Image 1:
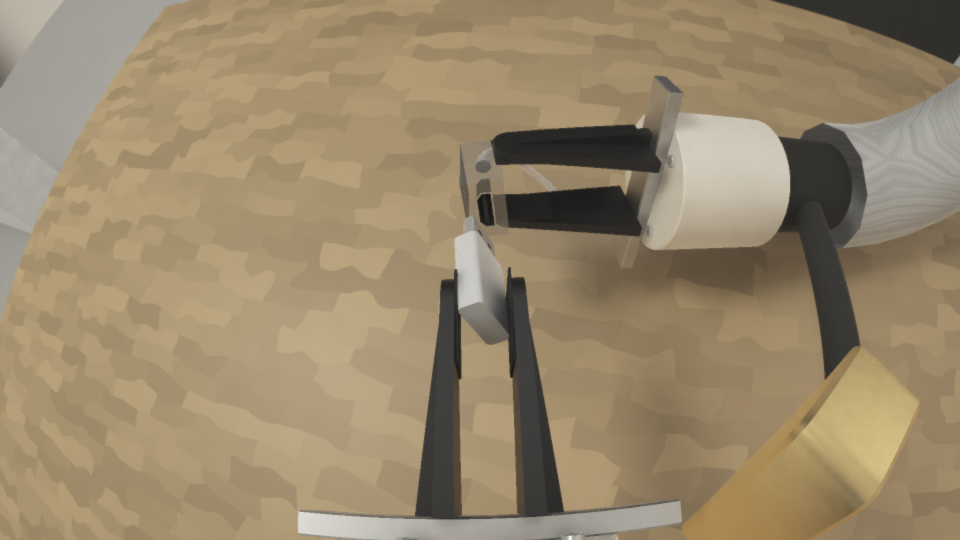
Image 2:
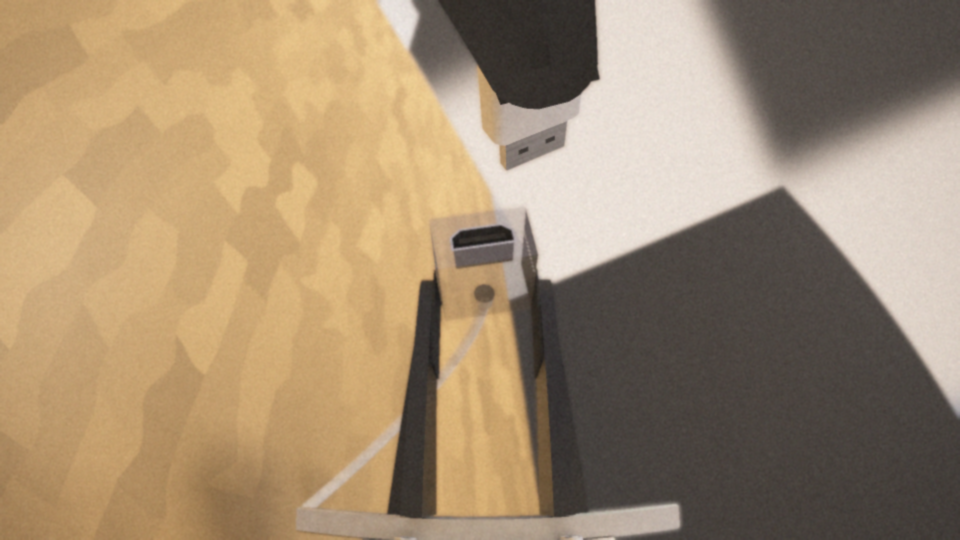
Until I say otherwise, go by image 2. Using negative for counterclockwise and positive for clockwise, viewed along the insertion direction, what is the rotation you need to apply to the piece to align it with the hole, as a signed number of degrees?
+19°
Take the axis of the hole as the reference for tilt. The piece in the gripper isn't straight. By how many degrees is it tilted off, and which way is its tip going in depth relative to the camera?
2°, tip away from the camera
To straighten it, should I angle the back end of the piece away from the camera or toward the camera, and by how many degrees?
Away from the camera, 2 degrees
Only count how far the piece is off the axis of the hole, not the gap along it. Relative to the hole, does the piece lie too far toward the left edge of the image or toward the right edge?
It lies too far toward the right edge.
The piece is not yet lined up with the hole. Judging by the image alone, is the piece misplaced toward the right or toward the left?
Toward the right
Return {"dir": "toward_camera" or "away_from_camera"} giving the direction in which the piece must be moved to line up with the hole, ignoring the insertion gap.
{"dir": "toward_camera"}
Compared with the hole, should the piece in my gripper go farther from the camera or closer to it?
It should go closer to the camera.
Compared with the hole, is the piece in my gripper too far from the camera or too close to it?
It's too far from the camera.
